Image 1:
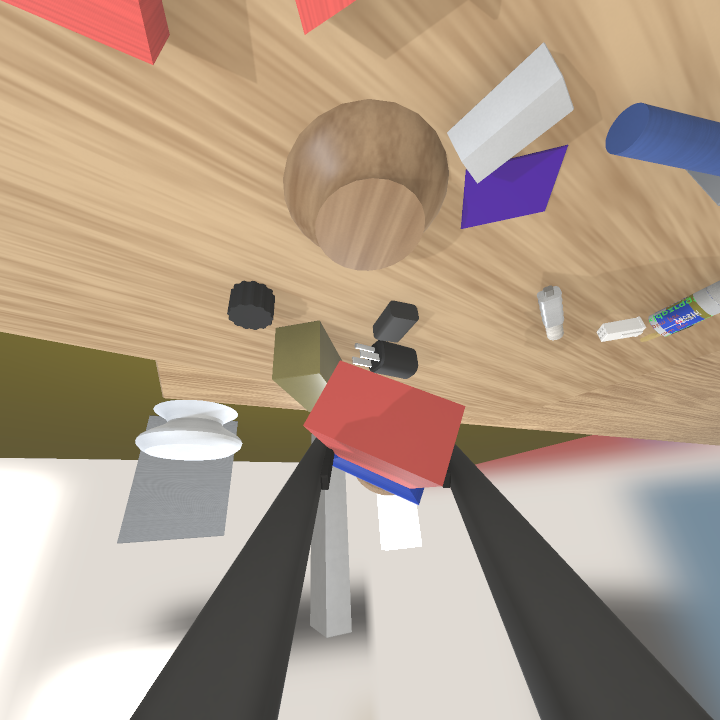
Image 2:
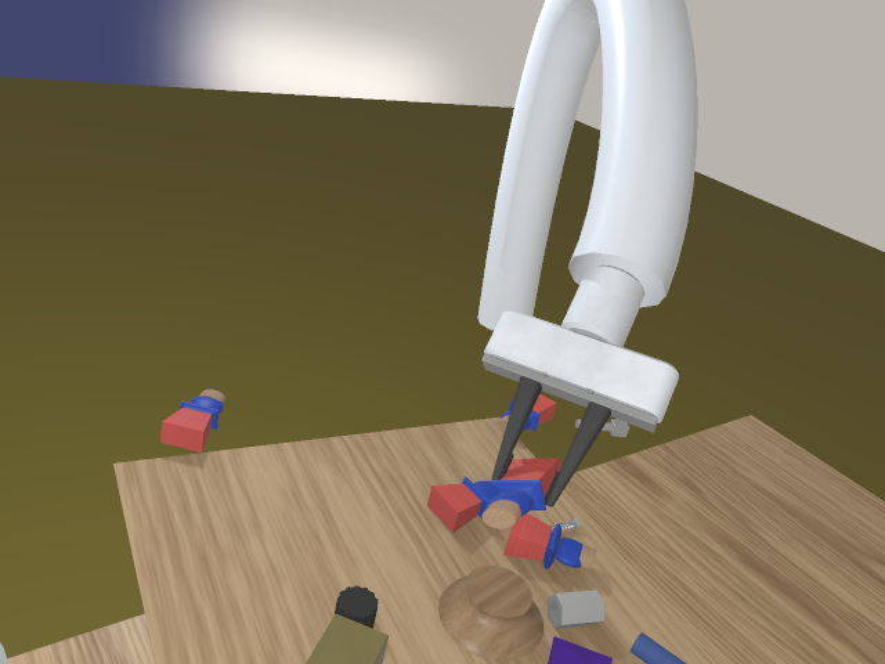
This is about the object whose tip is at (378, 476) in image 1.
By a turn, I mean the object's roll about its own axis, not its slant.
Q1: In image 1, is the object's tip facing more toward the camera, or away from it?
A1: away

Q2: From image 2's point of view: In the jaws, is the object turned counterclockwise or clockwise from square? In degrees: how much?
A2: counterclockwise, 25 degrees

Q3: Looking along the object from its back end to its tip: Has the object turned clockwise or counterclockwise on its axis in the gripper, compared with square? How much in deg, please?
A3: clockwise, 25 degrees

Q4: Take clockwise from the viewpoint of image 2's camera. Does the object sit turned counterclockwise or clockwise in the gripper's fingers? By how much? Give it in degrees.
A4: counterclockwise, 25 degrees

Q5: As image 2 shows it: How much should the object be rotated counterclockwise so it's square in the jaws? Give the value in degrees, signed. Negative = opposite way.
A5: -25
